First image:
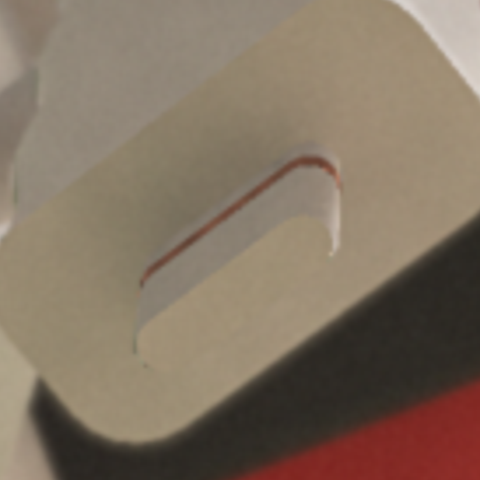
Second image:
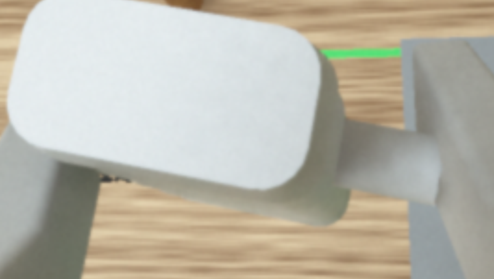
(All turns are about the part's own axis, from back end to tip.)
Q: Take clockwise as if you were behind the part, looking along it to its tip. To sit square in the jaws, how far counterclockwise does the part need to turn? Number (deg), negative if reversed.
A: 16
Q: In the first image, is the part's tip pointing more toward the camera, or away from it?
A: Toward
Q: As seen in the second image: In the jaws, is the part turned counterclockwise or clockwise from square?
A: Clockwise
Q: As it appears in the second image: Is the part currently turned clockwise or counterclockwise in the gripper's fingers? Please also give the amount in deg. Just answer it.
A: Clockwise, 16 degrees
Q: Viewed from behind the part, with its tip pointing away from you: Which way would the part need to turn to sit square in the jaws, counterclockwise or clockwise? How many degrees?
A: Counterclockwise, 16 degrees
